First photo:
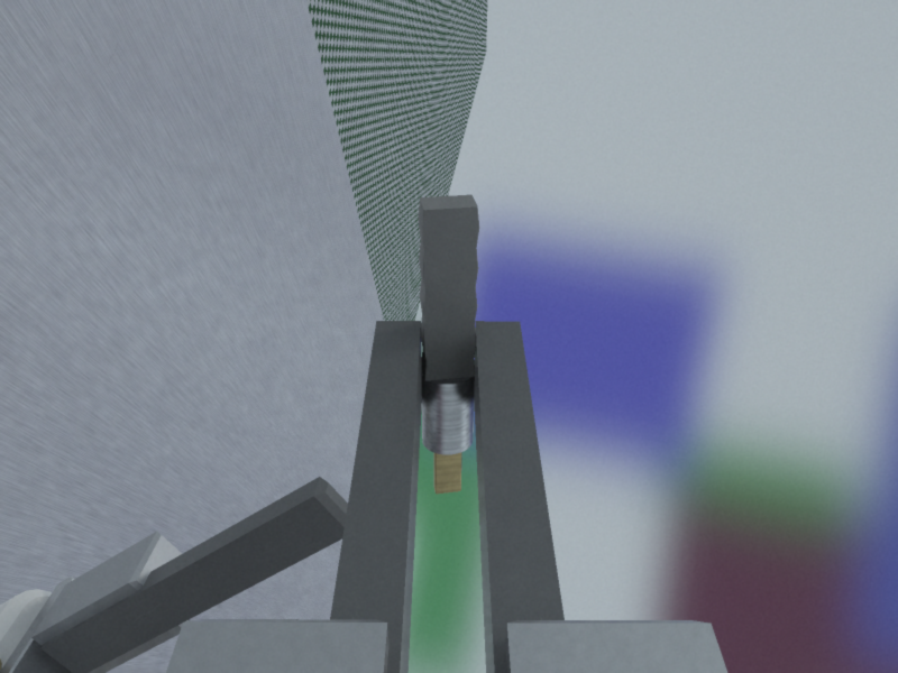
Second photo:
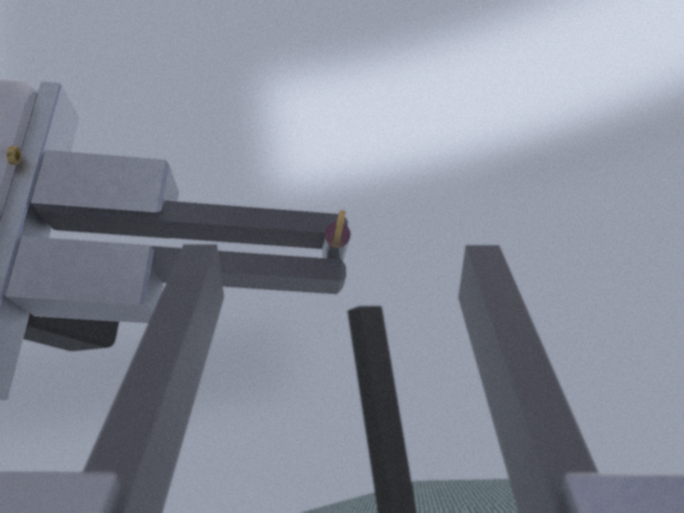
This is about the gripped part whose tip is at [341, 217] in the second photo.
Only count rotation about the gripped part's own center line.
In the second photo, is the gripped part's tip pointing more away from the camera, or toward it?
Toward

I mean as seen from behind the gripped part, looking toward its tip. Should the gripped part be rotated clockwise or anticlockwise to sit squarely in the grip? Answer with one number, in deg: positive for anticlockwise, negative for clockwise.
-9

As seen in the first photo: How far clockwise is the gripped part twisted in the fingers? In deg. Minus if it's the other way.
-9

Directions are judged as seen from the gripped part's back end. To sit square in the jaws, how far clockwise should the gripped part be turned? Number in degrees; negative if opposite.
9
